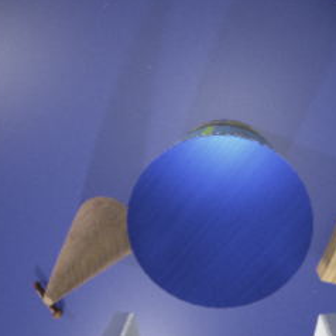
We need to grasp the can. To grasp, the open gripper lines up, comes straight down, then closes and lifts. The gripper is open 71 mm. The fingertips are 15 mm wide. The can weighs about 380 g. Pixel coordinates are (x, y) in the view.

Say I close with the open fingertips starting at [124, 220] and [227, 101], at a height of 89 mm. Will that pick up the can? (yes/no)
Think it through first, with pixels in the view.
Way in: clear.
The fingers overlap it by 21 mm from their tips.
They meet a corner or a slope.
That's too steep for friction to hold.
Answer: no
